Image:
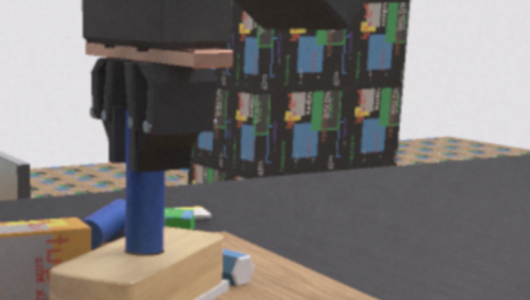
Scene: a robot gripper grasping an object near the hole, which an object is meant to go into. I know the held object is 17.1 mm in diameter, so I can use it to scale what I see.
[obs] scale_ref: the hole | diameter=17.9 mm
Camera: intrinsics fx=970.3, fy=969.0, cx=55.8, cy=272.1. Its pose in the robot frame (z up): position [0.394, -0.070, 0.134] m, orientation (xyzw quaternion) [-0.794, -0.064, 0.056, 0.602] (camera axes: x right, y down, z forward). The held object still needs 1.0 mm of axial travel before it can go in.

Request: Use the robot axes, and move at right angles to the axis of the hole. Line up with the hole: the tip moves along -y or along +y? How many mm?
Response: Unclear from this view: somewhere between 2.0 mm -y and 9.0 mm +y. A closer look or another angle would help.
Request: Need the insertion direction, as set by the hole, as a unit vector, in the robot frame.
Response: [0.00, 0.00, -1.00]
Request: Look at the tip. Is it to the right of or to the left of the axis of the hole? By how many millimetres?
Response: 0.0 mm
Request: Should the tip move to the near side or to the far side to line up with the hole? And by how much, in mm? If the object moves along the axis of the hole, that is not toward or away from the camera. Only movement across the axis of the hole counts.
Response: Can't tell exactly from this view: somewhere between 7.0 mm to the near side and 4.0 mm to the far side. I'd look again from closer, or from another side.
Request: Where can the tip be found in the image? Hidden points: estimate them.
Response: [144, 248]
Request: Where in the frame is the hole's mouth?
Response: [144, 251]
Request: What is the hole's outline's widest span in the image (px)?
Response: 40 px
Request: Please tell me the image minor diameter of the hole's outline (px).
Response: 10 px
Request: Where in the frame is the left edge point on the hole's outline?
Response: [124, 250]
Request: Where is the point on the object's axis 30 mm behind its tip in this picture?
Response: [145, 181]
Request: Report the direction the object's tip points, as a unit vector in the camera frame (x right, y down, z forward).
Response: [0.01, 0.96, 0.27]
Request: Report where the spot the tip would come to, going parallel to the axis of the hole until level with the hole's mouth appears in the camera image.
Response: [144, 251]
